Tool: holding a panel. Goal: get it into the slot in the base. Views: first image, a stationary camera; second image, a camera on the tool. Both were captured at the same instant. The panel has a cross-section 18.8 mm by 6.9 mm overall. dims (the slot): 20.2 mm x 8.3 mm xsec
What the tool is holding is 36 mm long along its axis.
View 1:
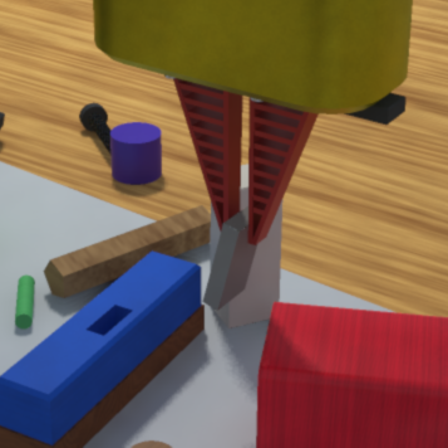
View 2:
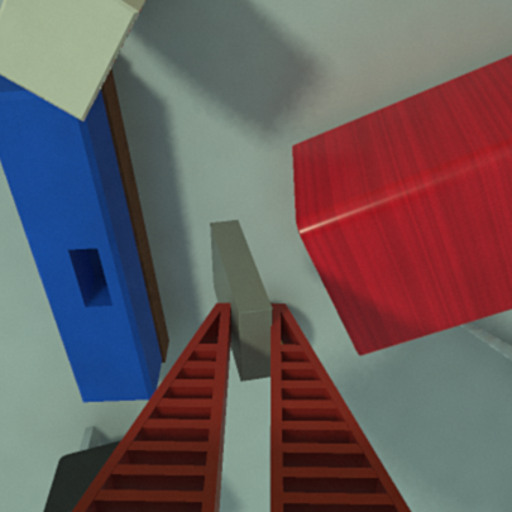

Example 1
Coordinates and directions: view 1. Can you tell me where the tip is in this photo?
(223, 295)
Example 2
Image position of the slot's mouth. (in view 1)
(109, 319)
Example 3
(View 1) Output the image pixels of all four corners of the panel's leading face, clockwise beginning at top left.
(202, 302), (229, 281), (244, 289), (217, 311)
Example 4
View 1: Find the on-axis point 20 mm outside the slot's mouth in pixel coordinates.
(108, 274)
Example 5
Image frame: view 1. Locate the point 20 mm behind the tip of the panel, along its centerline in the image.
(235, 253)
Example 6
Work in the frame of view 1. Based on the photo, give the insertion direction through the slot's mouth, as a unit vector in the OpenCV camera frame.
[-0.01, 0.90, 0.43]
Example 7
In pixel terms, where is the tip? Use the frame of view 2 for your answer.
(225, 253)
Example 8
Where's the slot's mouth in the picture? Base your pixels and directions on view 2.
(91, 278)
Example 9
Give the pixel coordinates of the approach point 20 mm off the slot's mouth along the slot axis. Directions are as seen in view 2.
(75, 323)
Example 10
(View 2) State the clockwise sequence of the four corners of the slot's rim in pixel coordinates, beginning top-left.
(67, 249), (97, 248), (112, 305), (85, 307)
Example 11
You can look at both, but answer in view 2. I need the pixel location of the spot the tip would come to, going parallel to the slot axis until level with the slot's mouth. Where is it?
(228, 222)
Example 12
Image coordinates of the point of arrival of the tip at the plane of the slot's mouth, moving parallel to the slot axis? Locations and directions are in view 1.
(223, 329)
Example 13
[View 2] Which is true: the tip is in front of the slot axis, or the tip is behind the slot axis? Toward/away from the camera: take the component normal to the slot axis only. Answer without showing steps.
In front
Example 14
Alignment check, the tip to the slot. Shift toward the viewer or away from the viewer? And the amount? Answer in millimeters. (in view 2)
29.2 mm away
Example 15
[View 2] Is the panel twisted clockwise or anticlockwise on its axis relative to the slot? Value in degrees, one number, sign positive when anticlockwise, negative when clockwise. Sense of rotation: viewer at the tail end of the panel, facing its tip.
-4.2
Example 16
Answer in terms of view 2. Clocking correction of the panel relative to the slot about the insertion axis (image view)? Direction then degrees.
CCW 4.2 deg
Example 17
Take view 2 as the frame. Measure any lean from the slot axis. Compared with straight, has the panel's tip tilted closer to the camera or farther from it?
Farther from the camera.
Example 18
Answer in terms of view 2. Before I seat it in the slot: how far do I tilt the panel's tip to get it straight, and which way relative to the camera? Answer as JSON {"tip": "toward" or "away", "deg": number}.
{"tip": "toward", "deg": 5.0}
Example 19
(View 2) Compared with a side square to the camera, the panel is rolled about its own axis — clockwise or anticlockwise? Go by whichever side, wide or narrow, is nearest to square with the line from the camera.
Clockwise
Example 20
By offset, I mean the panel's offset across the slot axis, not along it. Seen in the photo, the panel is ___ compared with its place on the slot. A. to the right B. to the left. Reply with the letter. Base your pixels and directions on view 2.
A
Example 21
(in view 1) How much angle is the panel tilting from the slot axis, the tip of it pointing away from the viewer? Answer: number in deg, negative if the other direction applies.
6.8
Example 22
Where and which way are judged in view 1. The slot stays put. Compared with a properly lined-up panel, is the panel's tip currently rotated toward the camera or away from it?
The tip is rotated 6.8° away from the camera.
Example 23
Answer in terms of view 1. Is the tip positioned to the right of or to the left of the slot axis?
Right
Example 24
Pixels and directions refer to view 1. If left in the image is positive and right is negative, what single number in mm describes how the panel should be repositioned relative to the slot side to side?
+43.2 mm
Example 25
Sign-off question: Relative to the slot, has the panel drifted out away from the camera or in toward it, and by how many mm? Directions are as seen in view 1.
In toward the camera, 8.0 mm
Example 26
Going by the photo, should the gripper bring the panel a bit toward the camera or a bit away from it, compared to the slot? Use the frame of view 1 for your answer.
A bit away from the camera, 8.0 mm.
